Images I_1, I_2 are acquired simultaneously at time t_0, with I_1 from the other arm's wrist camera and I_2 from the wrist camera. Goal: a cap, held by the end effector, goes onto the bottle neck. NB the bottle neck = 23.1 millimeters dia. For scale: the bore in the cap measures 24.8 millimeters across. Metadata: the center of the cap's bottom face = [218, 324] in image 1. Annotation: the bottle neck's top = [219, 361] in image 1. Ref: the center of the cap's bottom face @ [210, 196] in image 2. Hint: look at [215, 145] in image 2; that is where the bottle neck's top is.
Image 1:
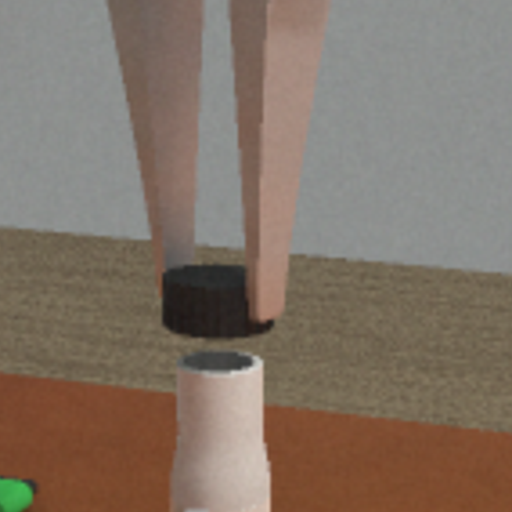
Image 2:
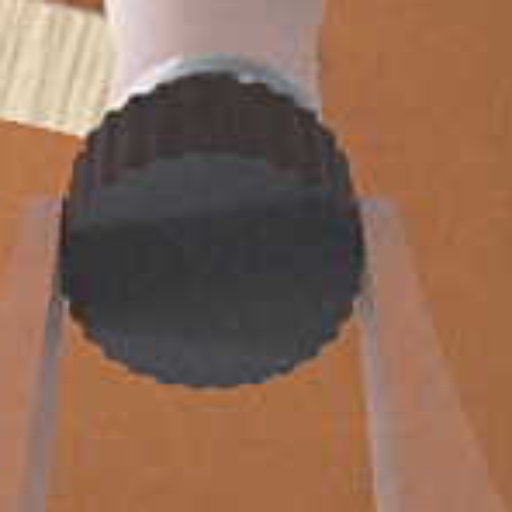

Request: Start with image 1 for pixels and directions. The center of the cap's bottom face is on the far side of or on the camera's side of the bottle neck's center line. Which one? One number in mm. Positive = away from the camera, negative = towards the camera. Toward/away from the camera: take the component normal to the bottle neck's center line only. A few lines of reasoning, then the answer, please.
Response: Image 1: leading end at [218, 324], bottle neck at [219, 361]
Image 2: leading end at [210, 196], bottle neck at [215, 145]
Let g be the gap along the axis, d the offset away from image 1's camera, and s the offset to the right in image 1
s ≈ -0.1 mm
In image 1 it looks 9.6 mm out along the axis: 0.96 g + 0.29 d = 9.6
In image 2 it looks -0.5 mm across the axis (right is positive): 0.68 d - 0.73 s = -0.5
Solving: g = 10.3 mm, d = -0.8 mm
Answer: -0.8

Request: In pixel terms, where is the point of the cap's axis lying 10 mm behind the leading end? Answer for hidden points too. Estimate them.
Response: [218, 287]

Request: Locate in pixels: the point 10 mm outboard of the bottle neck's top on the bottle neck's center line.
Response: [219, 325]

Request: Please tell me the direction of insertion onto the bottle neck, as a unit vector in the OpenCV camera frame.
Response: [-0.05, 0.93, 0.36]

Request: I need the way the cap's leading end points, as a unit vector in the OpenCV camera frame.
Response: [-0.05, 0.93, 0.36]

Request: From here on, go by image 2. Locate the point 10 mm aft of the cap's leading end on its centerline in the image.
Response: [210, 256]

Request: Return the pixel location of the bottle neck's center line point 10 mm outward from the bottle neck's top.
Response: [215, 199]

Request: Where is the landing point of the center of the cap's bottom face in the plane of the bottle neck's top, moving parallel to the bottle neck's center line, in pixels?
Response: [210, 140]

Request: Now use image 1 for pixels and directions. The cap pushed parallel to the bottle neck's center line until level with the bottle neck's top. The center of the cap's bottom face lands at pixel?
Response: [219, 362]
